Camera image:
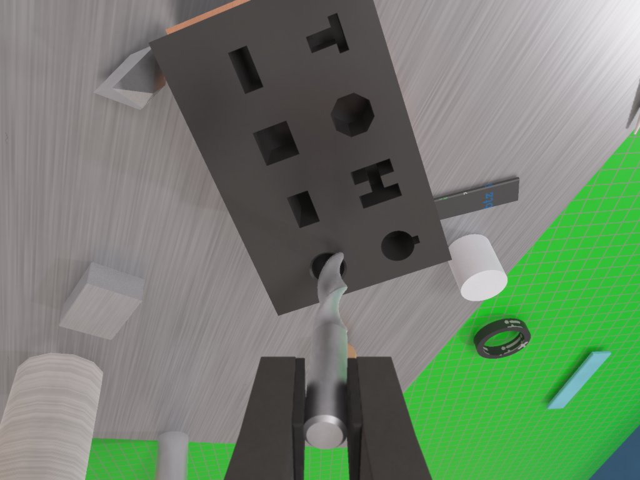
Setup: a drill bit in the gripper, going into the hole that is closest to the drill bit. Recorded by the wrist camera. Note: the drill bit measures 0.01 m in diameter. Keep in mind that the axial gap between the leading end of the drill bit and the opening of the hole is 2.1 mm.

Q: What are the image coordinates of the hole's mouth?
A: (328, 269)
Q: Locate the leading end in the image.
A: (333, 262)
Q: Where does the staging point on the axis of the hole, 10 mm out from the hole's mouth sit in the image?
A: (328, 282)
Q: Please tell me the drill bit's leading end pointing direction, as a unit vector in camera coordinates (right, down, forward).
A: [0.05, -0.42, 0.91]
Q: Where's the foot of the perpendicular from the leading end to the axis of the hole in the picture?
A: (328, 271)
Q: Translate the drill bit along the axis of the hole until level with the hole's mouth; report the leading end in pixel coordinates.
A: (333, 259)
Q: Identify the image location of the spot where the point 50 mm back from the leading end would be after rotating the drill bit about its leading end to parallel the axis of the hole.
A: (338, 344)
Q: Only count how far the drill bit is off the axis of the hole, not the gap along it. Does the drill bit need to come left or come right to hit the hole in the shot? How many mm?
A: Left, 2.1 mm
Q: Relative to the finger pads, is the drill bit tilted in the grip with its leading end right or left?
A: right
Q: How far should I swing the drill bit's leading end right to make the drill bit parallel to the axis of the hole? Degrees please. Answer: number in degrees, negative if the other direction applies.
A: -2.8
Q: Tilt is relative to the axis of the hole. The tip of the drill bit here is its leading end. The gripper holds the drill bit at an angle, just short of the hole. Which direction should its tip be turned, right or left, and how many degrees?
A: Left, 2.8 degrees
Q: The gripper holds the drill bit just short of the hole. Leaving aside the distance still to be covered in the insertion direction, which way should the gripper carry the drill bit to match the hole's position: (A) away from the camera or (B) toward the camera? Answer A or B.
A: A
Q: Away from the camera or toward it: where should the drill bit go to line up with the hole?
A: Away from it
